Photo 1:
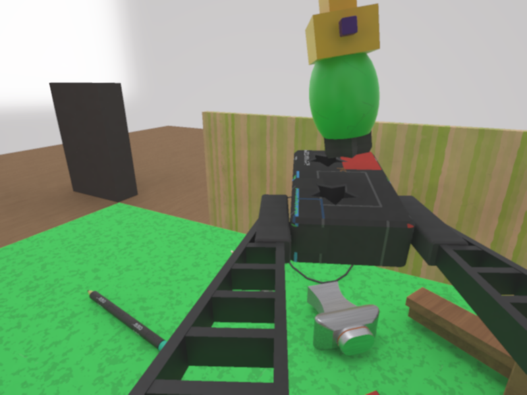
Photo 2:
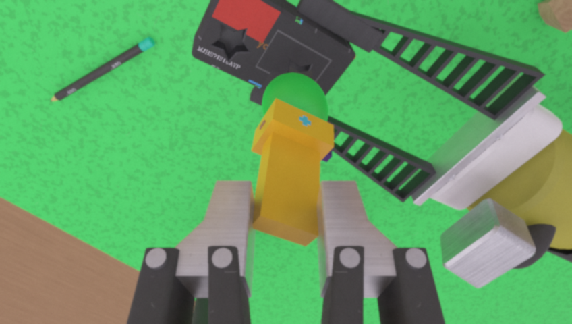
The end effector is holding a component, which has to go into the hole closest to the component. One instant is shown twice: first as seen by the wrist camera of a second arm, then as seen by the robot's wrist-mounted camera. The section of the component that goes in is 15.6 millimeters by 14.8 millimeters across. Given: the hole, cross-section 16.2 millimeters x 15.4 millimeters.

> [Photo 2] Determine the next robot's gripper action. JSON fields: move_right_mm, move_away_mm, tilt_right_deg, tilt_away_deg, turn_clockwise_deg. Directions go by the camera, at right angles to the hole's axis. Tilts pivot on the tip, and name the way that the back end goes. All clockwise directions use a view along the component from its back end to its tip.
{"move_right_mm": -0.1, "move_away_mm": 6.0, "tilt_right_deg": 12, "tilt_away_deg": 0, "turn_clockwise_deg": 5}
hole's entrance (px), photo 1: (333, 192)
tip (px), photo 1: (347, 154)
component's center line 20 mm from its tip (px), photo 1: (342, 93)
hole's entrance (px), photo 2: (297, 76)
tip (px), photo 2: (298, 79)
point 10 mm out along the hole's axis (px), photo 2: (300, 88)
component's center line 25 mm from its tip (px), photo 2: (294, 117)
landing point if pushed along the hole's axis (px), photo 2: (294, 65)
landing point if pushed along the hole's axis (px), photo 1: (343, 187)
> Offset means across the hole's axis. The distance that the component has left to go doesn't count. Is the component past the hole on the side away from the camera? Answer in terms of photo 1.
Yes
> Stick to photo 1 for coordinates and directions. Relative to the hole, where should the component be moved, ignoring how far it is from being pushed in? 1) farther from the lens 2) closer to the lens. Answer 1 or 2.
2
